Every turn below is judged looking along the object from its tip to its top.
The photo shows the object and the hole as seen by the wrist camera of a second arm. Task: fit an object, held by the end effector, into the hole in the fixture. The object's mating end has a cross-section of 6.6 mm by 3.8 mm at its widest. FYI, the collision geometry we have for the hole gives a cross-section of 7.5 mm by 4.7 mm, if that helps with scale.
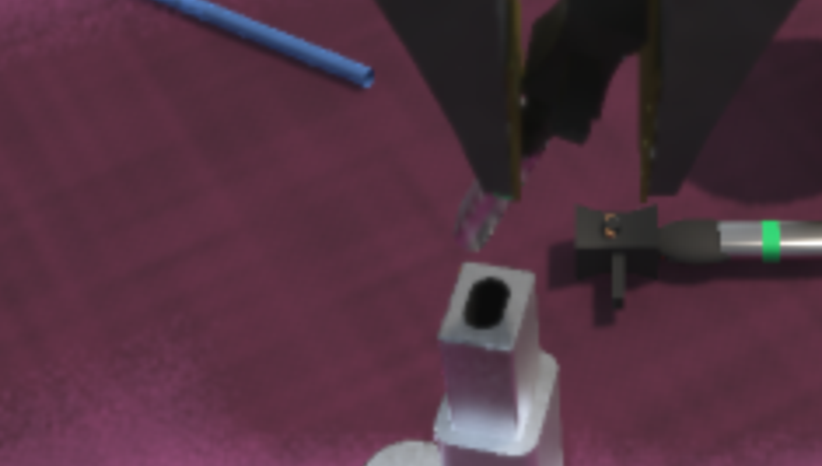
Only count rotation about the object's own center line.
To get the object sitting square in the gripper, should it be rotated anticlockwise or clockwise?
clockwise
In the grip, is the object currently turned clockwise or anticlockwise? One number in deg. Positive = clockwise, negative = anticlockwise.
-9
